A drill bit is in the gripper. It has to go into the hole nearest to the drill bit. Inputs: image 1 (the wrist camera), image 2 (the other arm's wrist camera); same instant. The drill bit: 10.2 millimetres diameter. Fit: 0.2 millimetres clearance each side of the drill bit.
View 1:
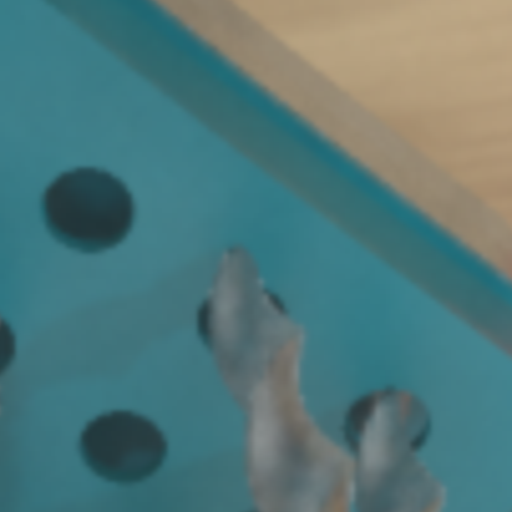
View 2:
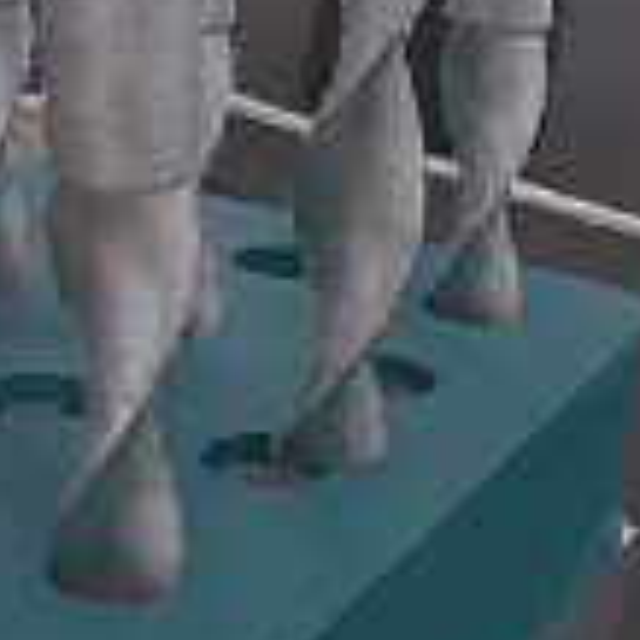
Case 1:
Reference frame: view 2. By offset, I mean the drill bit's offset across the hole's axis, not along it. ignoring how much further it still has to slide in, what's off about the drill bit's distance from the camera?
it's too far
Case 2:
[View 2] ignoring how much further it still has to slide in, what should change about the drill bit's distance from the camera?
make it closer
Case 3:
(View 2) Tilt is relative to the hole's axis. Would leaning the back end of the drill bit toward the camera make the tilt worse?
Yes
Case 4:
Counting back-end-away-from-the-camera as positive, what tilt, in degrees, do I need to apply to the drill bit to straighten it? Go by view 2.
7 degrees
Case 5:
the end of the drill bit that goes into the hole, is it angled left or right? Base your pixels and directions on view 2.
left
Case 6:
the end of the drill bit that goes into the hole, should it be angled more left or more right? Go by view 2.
right
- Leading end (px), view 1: (240, 284)
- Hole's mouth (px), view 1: (242, 323)
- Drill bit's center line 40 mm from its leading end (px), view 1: (305, 482)
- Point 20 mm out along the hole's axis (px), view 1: (246, 417)
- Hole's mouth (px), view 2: (264, 459)
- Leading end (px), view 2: (327, 452)
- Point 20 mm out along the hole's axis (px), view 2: (276, 222)
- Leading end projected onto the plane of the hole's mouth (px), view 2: (327, 457)
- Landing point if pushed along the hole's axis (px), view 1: (240, 282)
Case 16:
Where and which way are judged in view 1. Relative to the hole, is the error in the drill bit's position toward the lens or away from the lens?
Toward the lens
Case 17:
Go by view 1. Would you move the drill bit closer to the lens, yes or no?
No
